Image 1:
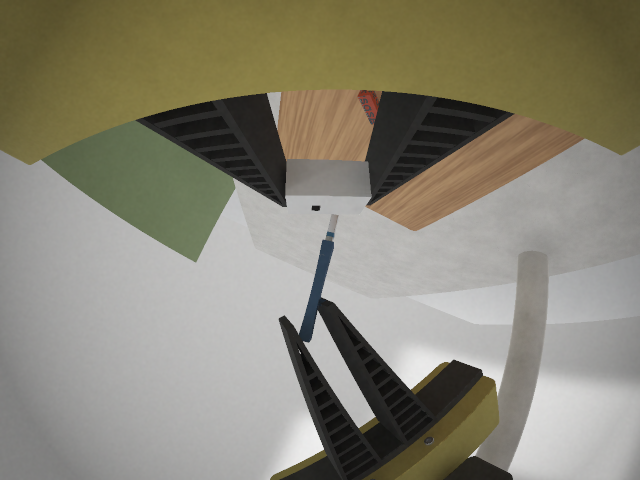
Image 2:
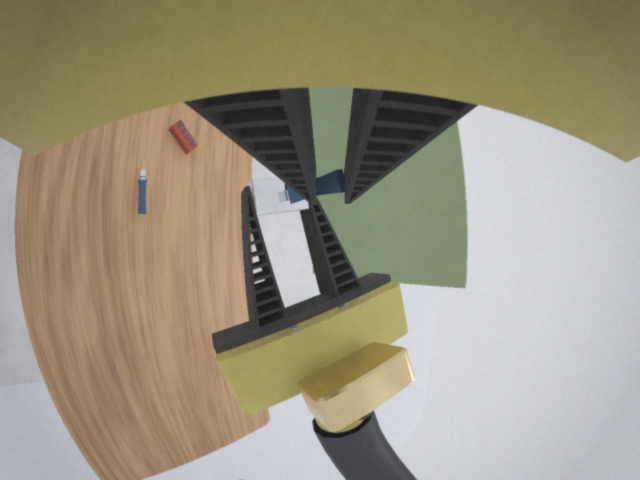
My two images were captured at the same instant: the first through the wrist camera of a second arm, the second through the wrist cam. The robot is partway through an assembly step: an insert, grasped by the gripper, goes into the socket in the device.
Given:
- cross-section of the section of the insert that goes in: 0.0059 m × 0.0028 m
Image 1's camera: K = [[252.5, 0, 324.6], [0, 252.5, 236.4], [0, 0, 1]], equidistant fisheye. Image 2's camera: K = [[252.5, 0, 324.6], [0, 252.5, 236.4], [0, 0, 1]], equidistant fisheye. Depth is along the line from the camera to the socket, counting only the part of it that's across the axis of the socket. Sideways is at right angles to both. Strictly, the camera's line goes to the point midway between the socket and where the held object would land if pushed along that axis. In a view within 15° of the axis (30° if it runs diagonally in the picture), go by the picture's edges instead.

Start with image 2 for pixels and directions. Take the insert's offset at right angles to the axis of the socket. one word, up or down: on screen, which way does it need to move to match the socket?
up
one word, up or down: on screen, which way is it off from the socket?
down
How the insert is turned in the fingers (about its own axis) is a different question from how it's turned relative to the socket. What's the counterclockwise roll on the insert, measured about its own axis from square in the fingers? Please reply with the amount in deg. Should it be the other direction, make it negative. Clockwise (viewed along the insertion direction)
19
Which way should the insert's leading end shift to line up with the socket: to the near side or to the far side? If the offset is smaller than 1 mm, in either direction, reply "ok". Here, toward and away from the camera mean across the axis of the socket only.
far side
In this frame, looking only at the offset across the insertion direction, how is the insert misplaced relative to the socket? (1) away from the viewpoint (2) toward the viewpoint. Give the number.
2
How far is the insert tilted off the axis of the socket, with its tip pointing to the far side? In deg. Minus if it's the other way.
-14
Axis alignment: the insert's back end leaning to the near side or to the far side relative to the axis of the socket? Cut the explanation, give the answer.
far side
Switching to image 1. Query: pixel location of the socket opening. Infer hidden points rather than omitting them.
(315, 208)
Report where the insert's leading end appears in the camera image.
(335, 216)
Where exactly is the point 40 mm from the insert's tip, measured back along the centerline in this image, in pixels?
(310, 316)
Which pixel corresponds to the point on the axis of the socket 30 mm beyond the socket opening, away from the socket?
(316, 279)
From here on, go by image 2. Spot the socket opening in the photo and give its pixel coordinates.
(287, 188)
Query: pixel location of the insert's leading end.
(280, 197)
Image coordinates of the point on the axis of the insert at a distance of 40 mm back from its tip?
(327, 184)
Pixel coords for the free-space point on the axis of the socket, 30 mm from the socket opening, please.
(307, 178)
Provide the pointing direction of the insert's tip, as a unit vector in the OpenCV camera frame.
[-0.67, 0.03, 0.74]
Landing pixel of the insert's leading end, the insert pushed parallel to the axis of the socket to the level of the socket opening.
(277, 198)
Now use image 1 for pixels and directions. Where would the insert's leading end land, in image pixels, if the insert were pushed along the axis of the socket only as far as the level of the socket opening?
(334, 203)
